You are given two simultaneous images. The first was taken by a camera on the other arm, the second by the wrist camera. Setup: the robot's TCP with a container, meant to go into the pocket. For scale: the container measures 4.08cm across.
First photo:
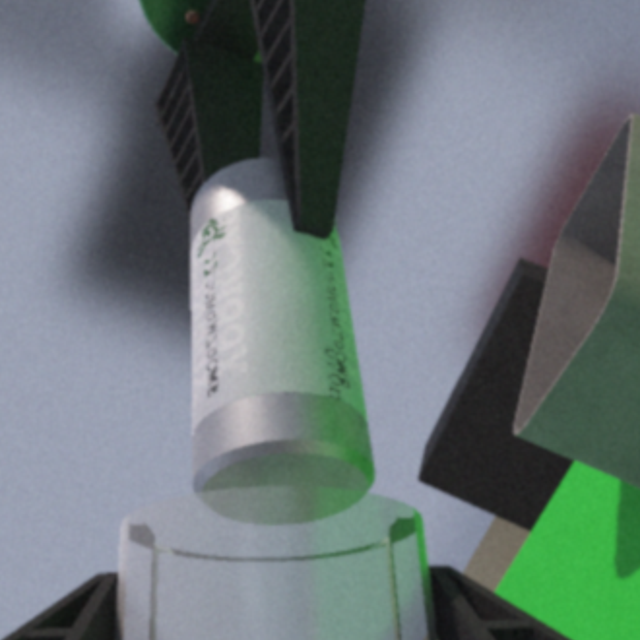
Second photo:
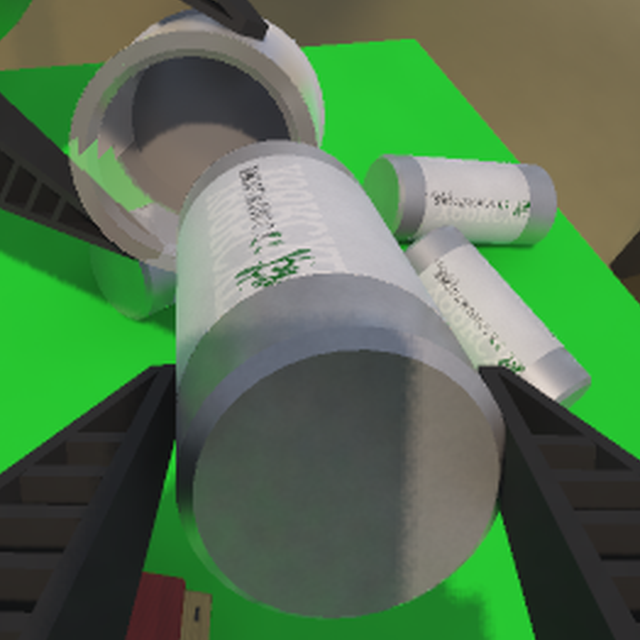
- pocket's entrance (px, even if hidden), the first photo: (270, 530)
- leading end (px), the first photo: (284, 492)
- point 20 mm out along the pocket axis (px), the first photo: (267, 430)
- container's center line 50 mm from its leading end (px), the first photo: (270, 316)
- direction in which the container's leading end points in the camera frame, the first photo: [0.04, 0.84, -0.54]
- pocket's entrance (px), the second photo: (192, 156)
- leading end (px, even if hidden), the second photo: (275, 232)
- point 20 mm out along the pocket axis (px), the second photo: (179, 179)
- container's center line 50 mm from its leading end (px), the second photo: (306, 341)
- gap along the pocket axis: 14.1 mm
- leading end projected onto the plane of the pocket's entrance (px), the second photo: (278, 212)
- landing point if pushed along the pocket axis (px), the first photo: (286, 556)

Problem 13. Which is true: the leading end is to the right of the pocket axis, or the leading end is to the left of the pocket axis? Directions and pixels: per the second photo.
right

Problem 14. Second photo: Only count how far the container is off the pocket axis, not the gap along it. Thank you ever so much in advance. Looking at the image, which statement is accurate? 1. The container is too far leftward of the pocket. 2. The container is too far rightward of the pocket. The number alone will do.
2

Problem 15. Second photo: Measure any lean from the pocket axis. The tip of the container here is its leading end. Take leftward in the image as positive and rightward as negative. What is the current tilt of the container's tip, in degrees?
9°

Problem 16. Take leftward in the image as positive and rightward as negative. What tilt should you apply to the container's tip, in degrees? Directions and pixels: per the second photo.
-9°

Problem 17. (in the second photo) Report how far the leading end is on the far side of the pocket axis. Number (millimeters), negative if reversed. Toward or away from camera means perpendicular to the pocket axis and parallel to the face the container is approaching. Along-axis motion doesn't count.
6.0

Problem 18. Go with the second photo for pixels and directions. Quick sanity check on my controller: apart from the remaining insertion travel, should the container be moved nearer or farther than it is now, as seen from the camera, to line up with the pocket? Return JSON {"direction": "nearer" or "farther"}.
{"direction": "nearer"}

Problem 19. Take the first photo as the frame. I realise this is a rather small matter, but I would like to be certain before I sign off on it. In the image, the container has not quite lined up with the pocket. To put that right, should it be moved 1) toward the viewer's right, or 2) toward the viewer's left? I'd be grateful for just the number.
2

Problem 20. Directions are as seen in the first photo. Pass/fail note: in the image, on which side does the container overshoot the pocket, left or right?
Right
